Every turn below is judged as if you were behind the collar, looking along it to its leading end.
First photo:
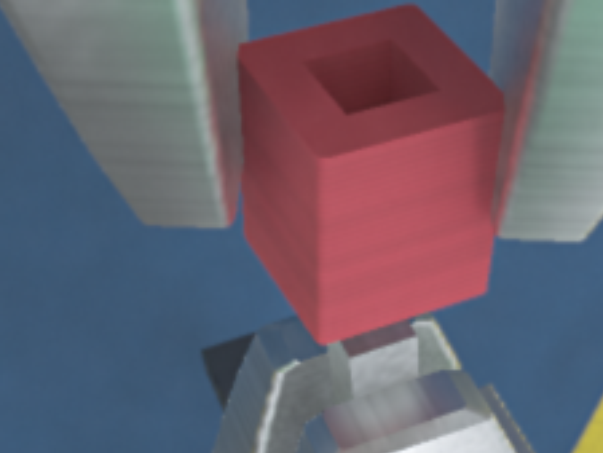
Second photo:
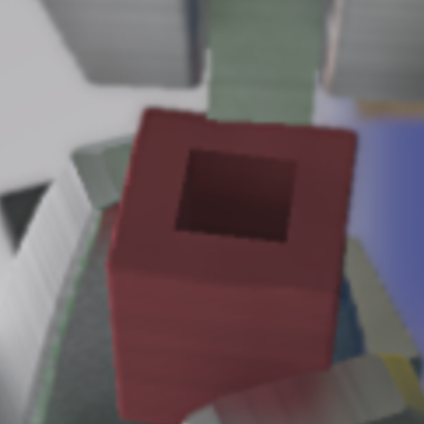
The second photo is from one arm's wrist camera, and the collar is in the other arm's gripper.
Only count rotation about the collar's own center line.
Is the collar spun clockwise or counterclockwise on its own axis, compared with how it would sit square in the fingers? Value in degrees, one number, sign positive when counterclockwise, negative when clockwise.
28
